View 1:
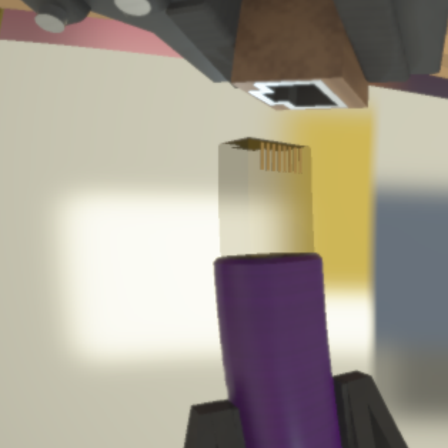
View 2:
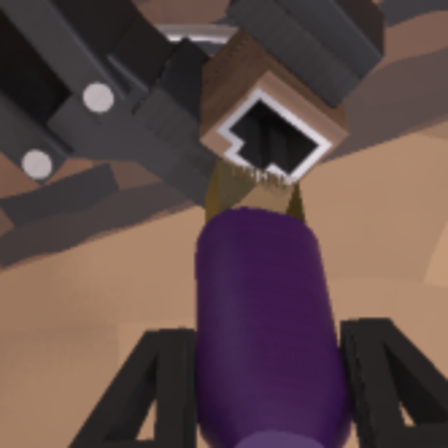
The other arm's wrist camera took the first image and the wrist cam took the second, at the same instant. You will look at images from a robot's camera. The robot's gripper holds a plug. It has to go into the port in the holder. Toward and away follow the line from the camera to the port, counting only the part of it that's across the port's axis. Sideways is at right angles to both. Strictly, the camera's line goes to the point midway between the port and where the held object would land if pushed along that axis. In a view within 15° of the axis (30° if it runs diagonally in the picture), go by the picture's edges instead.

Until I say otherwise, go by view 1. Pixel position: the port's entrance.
(304, 96)

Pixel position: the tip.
(265, 144)

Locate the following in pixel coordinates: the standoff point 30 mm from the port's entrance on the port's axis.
(300, 319)

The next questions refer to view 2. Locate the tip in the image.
(250, 187)

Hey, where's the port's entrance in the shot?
(274, 137)

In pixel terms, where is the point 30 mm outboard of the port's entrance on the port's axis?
(284, 270)

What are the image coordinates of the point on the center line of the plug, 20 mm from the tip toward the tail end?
(260, 274)

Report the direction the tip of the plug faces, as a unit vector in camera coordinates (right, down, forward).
[-0.03, -0.33, 0.94]

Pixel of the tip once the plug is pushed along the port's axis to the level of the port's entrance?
(250, 162)

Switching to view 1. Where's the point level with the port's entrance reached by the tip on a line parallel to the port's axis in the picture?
(269, 97)

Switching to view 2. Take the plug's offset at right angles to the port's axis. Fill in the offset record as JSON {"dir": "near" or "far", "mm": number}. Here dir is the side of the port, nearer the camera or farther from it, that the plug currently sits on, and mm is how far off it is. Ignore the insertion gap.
{"dir": "far", "mm": 3.8}

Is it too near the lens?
No

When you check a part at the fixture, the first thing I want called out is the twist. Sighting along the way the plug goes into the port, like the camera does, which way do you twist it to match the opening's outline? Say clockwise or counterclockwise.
clockwise

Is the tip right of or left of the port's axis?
left

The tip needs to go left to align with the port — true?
no

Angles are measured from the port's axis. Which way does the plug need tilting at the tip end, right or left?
Right

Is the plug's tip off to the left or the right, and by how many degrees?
The left, 2°

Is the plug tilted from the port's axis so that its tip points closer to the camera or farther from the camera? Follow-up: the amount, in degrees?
2° farther

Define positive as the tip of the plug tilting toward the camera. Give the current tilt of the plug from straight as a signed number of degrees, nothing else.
-2
